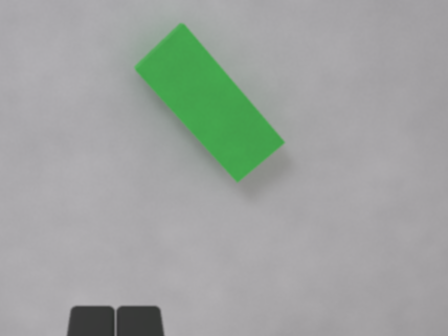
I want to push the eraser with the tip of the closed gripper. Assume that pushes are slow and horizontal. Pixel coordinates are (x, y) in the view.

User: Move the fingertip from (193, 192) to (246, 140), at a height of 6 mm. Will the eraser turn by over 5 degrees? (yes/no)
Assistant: yes
